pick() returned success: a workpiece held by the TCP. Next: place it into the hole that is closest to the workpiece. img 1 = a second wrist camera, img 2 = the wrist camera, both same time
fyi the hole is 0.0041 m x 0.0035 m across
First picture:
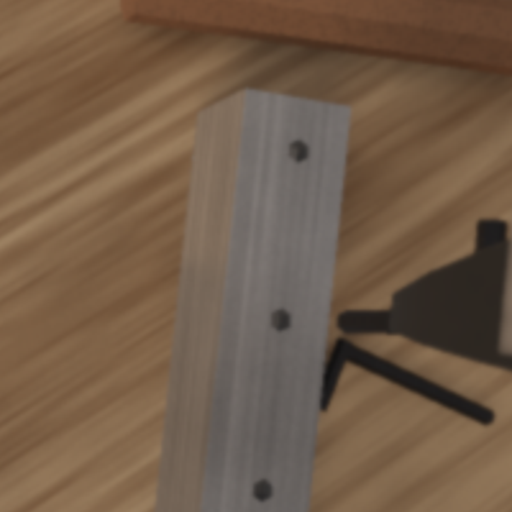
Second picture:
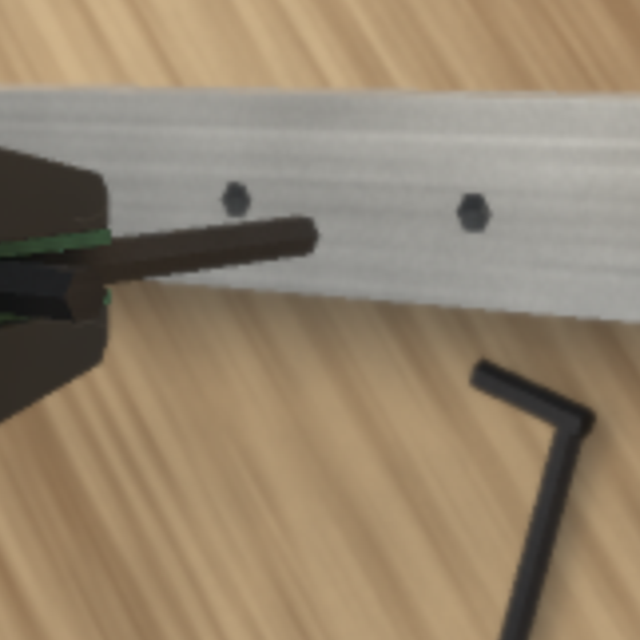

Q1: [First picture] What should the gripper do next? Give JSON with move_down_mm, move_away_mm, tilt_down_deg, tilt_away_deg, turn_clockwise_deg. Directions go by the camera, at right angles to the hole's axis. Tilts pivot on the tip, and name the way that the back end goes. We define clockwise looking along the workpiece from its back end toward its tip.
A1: {"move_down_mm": -0.2, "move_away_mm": 0.0, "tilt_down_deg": 0, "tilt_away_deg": 0, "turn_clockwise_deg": 0}
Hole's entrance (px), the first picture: [280, 320]
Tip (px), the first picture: [345, 321]
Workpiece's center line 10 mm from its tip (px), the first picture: [378, 321]
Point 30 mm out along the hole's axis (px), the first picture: [367, 320]
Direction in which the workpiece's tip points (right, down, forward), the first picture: [-0.25, 0.00, 0.97]
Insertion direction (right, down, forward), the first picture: [-0.25, 0.00, 0.97]
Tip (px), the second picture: [304, 235]
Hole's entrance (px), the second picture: [473, 213]
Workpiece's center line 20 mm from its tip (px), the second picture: [123, 259]
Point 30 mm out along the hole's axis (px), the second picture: [251, 242]
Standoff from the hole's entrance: 23.4 mm
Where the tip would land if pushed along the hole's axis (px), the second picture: [471, 213]
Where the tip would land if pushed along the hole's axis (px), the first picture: [280, 321]
